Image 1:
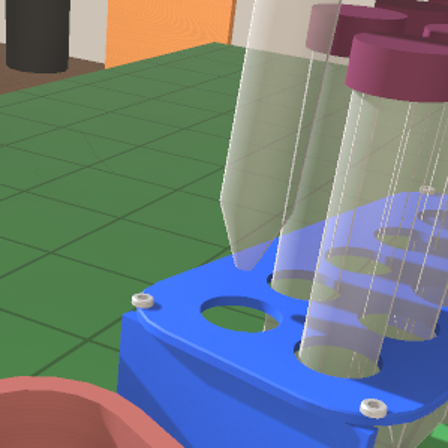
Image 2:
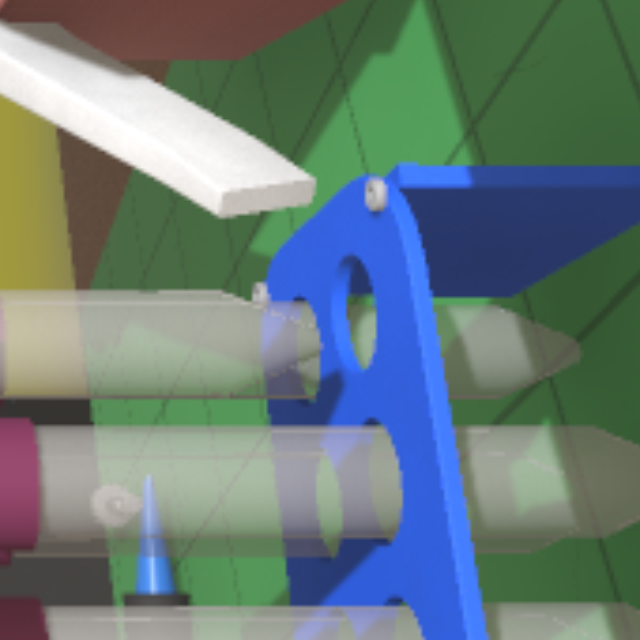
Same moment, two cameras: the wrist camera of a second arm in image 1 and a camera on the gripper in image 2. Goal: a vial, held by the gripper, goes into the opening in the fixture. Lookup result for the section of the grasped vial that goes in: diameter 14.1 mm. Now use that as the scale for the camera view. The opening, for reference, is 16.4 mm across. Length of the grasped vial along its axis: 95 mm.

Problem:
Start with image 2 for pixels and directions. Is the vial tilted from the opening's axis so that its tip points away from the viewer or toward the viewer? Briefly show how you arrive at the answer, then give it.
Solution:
If it were straight, the vial would be seen about 71° from end-on
It's seen about 74° from end-on
Its tail end leans 74 - 71 = 3° away from the viewer, so its tip points toward the viewer
So: toward
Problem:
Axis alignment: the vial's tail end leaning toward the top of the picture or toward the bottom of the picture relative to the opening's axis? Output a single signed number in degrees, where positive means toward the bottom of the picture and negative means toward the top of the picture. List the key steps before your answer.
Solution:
Tip at x=317, y=342
30 mm back along its center line: x=92, y=344
If it were straight, that would be at x=94, y=342
The difference has a component of 2.0 px toward the bottom of the picture
At about 7.61 px/mm, that's 2.0 / 7.61 = 0.3 mm
Its tail end leans asin(0.3 / 30) = 1° that way, so its tip points toward the top of the picture
So: 1
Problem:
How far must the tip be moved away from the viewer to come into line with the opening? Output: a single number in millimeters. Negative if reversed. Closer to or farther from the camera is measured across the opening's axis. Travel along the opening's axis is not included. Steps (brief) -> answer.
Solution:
Image 2: tip at x=317, y=342, opening at x=353, y=314
Image 1: tip at x=244, y=266, opening at x=241, y=313
Let g be the gap along the axis, d the offset away from image 2's camera, and s the offset downward in image 2
s ≈ 3.7 mm
In image 2 it looks 4.8 mm out along the axis: 0.94 g + 0.35 d = 4.8
In image 1 it looks -0.9 mm across the axis (right is positive): 0.68 d + 0.73 s = -0.9
Solving: g = 7.1 mm, d = -5.3 mm
So: 5.3
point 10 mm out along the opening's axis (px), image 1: x=248, y=265
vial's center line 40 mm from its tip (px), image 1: x=287, y=51
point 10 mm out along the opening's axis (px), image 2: x=281, y=314
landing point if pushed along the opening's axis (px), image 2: x=369, y=342
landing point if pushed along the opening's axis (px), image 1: x=239, y=299
